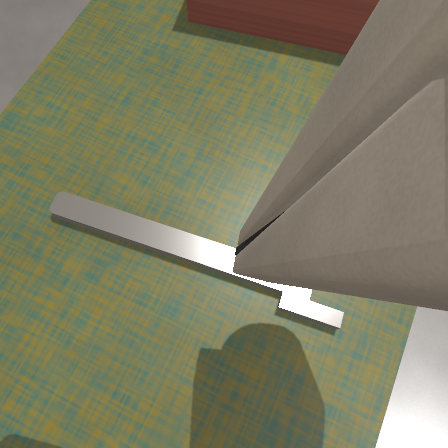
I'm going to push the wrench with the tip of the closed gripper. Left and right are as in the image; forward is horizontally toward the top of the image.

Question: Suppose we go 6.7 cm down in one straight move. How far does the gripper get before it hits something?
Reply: All the way
